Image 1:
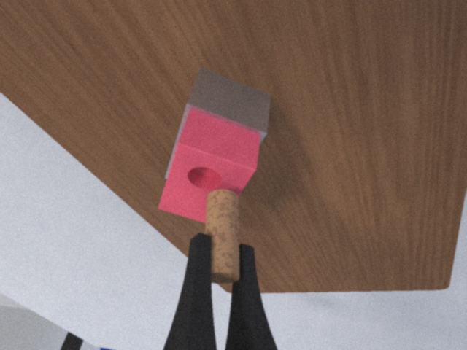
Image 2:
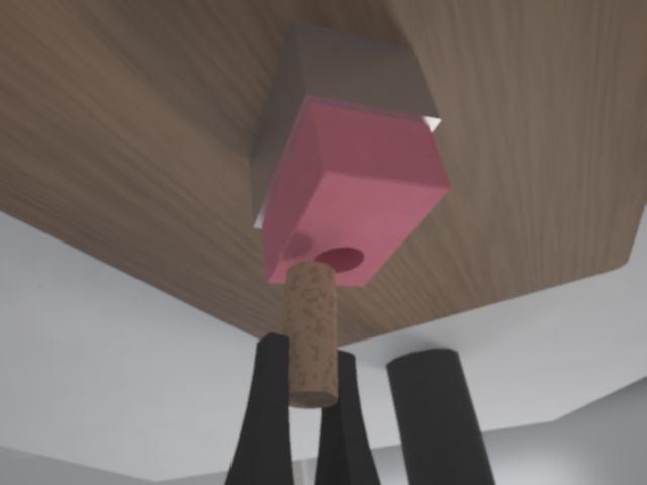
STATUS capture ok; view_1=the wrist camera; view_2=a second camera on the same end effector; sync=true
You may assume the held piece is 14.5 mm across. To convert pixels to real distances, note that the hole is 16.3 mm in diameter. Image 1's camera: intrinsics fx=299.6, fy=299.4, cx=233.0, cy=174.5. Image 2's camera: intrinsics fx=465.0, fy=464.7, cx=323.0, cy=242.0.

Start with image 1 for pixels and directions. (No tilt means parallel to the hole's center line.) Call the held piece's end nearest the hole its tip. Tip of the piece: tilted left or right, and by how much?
Left by 8°
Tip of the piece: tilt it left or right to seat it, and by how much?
Right by 8°
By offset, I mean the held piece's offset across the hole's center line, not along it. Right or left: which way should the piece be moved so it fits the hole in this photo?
left
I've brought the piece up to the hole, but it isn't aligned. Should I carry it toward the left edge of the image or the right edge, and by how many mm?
The left edge, 10.1 mm
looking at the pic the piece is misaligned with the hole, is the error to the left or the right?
to the right
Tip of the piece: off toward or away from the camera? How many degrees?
Toward, 3°
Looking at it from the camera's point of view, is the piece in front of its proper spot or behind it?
behind
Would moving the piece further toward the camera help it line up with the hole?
Yes
